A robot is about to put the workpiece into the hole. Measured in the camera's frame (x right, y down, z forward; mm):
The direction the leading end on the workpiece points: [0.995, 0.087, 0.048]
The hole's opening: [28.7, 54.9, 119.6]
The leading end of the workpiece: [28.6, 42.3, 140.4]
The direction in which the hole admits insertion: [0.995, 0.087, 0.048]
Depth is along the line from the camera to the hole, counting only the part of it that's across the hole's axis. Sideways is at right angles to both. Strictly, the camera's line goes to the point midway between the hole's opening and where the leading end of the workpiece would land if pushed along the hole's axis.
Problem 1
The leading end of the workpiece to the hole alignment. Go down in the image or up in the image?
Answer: Down
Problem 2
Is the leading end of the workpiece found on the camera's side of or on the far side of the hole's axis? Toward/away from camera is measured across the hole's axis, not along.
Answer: Far side
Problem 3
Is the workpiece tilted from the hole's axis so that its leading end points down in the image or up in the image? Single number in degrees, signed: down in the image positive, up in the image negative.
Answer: 0
